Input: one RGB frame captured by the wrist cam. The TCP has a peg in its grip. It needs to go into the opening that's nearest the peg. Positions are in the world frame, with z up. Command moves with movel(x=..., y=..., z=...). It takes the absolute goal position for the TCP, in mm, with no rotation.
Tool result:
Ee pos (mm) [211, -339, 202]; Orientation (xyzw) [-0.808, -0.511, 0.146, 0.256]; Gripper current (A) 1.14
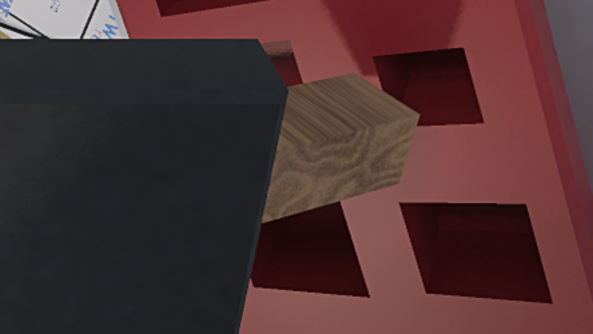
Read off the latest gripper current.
1.14 A
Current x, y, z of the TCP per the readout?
[211, -339, 202]
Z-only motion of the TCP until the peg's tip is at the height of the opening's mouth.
movel(x=211, y=-339, z=187)
